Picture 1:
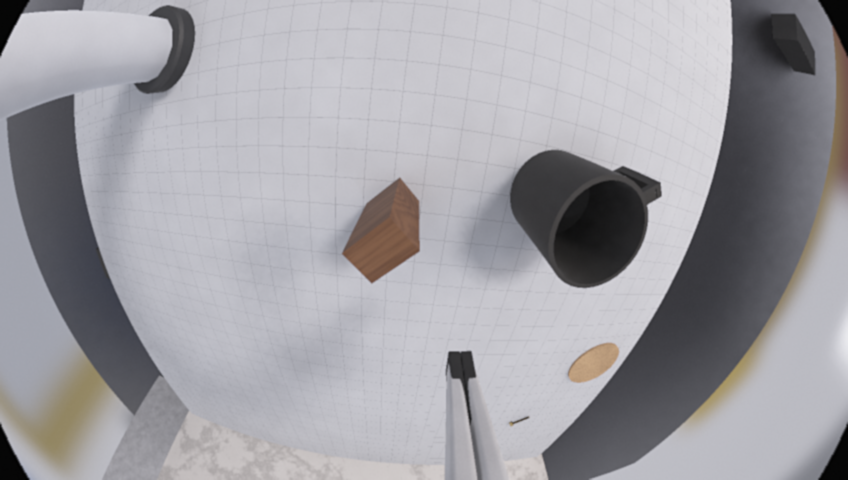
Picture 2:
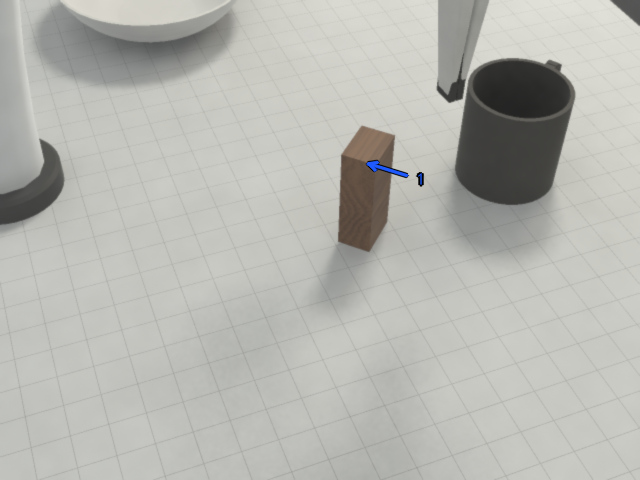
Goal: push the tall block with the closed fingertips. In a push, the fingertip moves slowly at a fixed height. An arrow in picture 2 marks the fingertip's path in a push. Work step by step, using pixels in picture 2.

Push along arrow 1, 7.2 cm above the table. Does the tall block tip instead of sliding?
Center of mass: (365, 190)
Path: (406, 175) to (368, 163)
The push is 7.2 cm up, and the edge of the base is 1.3 cm past the center of mass.
Tipping takes table friction over about 0.2, and most tables have more.
Answer: Yes.
